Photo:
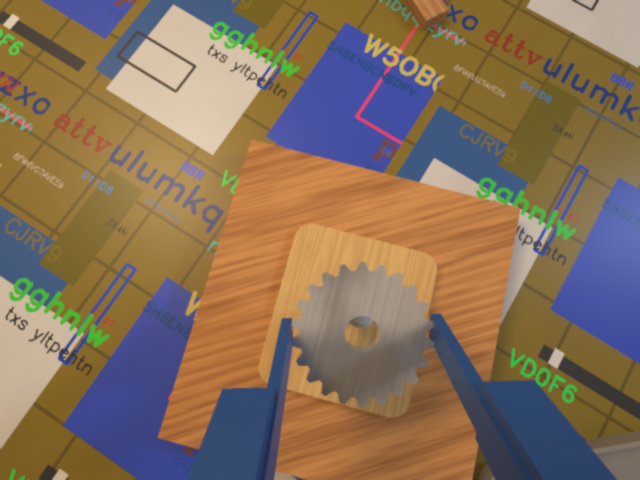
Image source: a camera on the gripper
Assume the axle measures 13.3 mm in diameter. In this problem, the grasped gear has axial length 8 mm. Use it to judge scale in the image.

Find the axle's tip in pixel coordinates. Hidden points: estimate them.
(361, 313)
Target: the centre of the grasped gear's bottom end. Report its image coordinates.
(360, 330)
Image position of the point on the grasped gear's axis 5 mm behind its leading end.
(361, 332)
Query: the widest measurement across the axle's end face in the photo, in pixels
22
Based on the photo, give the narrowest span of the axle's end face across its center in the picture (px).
21
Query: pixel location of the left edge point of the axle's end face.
(350, 313)
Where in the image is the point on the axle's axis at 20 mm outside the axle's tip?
(367, 314)
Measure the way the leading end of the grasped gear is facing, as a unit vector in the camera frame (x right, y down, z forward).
[0.02, 0.06, 1.00]
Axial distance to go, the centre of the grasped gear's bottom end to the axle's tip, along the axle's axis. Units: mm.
Unclear when looking along the axis: about 0 to 18 mm. A side view would settle it.
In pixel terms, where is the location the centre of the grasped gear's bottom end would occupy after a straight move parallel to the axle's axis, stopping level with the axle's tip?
(356, 327)
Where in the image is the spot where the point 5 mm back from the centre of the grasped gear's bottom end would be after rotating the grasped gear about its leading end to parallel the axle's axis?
(362, 331)
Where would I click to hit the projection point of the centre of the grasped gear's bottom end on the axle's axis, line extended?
(365, 314)
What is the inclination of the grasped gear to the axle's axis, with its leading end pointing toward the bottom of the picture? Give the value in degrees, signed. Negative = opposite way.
-6
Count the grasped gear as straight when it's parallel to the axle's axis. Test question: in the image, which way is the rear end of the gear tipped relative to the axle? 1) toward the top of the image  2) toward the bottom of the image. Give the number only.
2
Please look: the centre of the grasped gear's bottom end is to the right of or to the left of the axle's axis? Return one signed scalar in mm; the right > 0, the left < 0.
-2
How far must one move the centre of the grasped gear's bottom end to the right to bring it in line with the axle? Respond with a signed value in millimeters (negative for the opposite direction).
2
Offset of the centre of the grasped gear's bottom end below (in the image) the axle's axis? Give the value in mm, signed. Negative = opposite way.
6
